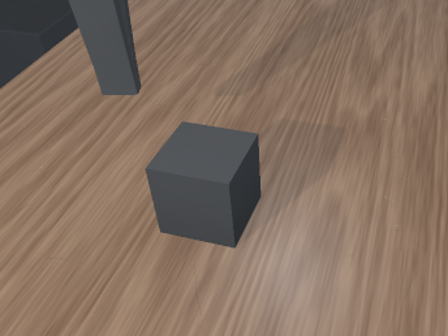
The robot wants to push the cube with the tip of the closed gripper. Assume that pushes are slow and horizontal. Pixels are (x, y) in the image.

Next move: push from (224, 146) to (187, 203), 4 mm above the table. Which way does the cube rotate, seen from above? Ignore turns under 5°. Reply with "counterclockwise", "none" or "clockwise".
counterclockwise
